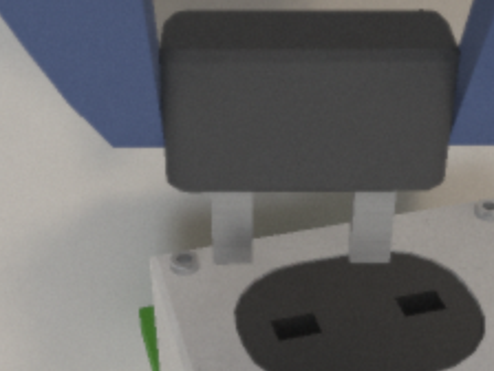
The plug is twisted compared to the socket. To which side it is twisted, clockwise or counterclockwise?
Clockwise
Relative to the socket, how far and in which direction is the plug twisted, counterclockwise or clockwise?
It's twisted 14° clockwise.
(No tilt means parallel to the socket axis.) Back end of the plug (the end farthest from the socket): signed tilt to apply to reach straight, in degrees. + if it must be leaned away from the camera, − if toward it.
-3°
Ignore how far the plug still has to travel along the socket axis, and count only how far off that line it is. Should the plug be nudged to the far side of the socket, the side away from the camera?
No
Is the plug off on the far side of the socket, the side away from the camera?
Yes
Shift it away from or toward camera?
Toward
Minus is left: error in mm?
-10.0 mm
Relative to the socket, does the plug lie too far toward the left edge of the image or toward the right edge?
It lies too far toward the left edge.
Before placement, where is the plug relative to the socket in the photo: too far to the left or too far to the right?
It's too far to the left.
